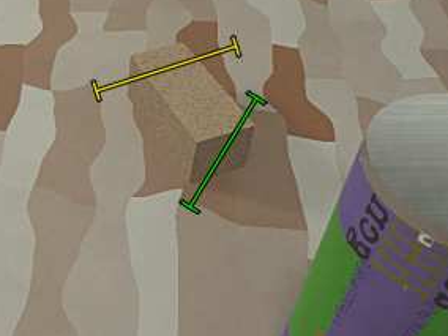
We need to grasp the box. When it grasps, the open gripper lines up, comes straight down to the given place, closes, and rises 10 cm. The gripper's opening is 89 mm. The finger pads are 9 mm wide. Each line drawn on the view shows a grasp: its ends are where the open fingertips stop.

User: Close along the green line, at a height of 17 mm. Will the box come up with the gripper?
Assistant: No
